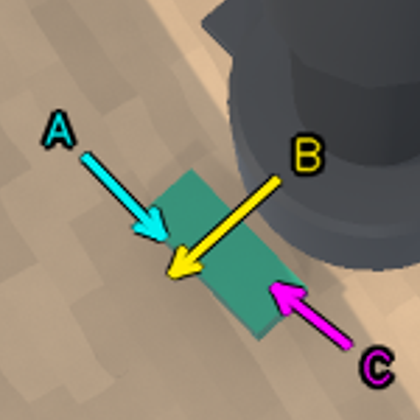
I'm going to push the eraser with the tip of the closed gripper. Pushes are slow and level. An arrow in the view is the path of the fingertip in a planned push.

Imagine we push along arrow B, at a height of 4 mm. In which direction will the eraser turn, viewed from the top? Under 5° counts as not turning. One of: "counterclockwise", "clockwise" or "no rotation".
counterclockwise
